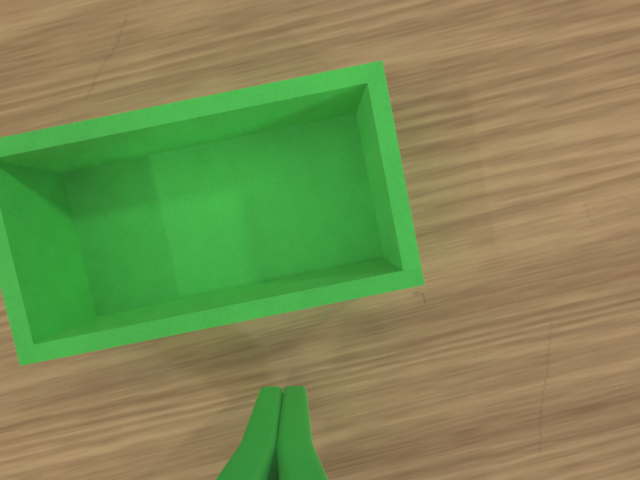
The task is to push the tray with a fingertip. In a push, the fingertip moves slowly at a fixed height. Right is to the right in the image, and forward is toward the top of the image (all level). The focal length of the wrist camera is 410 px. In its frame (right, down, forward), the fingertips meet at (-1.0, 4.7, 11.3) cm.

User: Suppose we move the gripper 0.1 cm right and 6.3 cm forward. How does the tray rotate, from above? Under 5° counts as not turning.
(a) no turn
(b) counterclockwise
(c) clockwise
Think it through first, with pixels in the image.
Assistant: The push goes from (283, 409) to (286, 179).
In the image, it goes mostly up.
The center of mass is at (217, 216).
The push's line passes right of the center of mass.
Pushing up, right of the center of mass, turns it counterclockwise.
Answer: b
